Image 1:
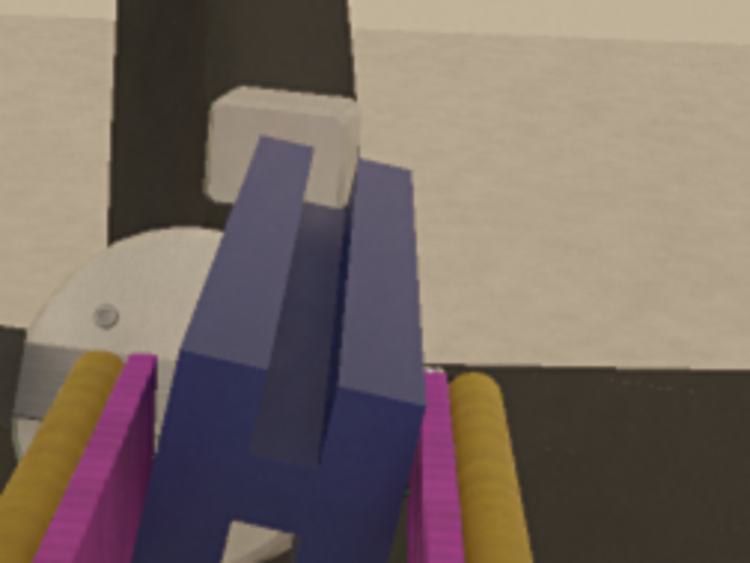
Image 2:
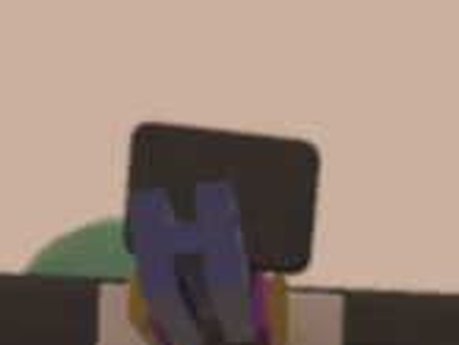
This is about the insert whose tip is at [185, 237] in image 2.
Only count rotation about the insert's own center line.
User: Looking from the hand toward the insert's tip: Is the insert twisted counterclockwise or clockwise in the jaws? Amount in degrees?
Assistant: clockwise, 10 degrees
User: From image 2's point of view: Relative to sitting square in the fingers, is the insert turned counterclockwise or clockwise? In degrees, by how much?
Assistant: counterclockwise, 10 degrees
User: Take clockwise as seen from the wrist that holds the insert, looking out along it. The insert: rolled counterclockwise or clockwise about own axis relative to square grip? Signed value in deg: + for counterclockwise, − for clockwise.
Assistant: -10
